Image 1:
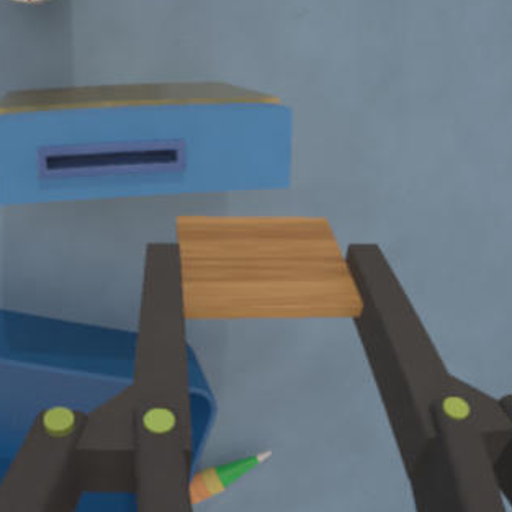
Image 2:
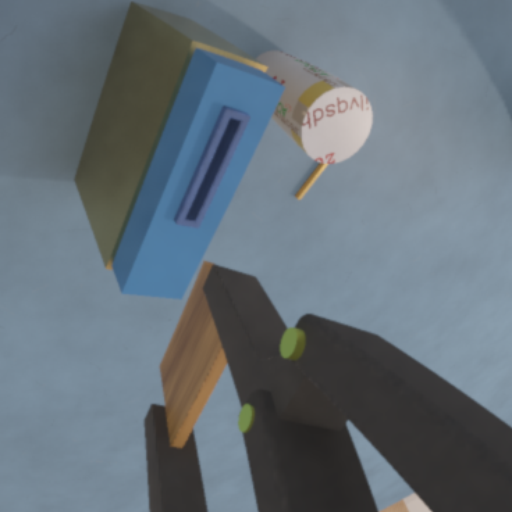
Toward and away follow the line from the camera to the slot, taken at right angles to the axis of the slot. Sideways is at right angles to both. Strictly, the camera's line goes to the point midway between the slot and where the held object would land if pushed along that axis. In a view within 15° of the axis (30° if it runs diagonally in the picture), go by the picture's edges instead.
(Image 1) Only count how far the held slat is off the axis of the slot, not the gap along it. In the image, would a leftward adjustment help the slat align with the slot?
Yes

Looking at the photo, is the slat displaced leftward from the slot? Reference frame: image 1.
No

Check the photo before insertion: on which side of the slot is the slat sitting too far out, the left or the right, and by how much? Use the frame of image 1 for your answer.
The right, 31.6 mm

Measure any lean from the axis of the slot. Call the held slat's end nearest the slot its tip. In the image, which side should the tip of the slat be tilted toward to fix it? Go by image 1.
Left

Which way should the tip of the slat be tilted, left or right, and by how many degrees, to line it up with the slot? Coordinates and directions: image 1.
Left, 8 degrees

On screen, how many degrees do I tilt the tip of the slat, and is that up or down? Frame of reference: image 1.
15°, down

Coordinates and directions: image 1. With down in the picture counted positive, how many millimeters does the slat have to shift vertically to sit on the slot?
-9.4 mm
